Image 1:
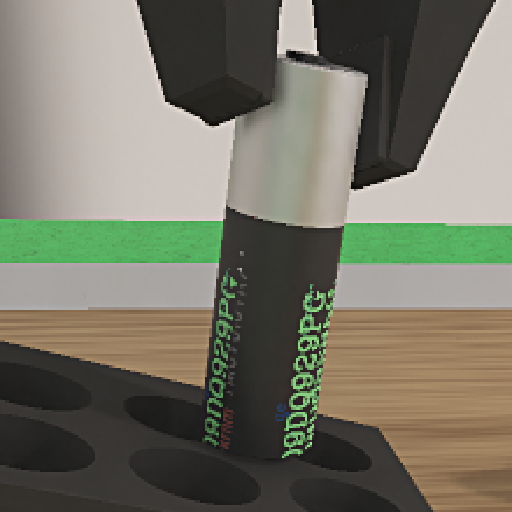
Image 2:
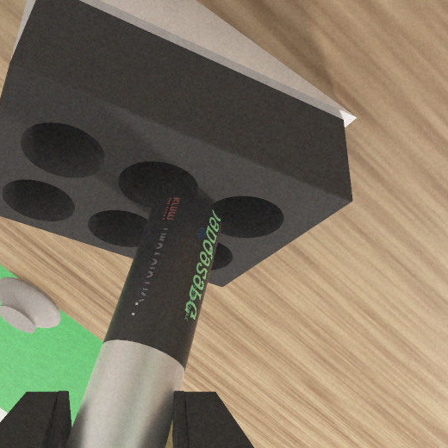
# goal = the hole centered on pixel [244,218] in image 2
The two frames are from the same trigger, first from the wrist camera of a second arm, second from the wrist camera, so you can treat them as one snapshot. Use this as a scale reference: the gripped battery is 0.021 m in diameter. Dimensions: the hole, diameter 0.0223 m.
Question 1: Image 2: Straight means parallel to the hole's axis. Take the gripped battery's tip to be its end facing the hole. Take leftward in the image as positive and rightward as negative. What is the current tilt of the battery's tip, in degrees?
-9°
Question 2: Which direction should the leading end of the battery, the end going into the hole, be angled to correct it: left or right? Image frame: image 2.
left
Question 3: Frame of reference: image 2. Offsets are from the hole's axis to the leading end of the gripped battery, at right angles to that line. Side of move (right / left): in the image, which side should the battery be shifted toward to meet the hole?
Right
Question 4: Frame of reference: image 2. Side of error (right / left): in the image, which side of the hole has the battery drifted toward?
Left
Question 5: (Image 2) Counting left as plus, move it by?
-17 mm
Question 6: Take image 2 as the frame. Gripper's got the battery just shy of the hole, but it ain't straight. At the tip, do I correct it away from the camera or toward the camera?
Toward
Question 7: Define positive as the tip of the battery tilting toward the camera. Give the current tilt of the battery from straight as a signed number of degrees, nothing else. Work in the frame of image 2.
-3
